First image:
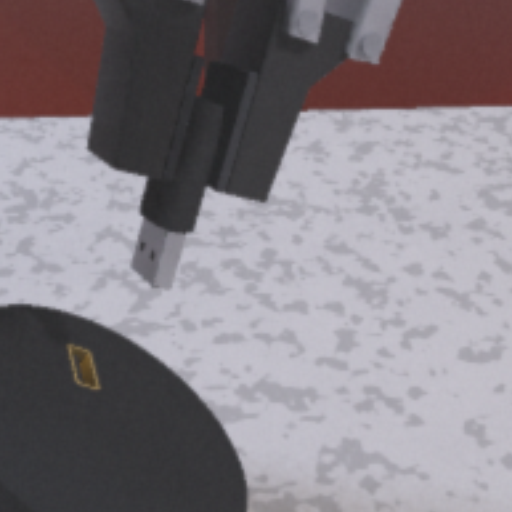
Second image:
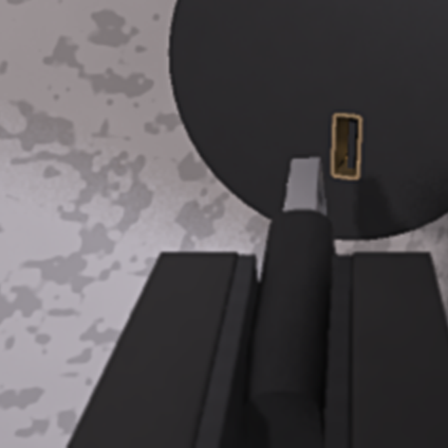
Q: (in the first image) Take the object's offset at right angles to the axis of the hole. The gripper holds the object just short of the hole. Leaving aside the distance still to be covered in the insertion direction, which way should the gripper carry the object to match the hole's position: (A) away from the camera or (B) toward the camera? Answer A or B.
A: A
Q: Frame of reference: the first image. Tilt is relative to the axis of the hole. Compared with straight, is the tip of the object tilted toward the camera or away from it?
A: The tip is tilted 8° toward the camera.
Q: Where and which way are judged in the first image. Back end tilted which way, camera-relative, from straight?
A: Away from the camera.
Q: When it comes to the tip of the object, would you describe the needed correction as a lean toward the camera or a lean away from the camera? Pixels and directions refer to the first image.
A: Away
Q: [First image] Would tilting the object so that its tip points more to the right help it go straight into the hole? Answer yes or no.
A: no
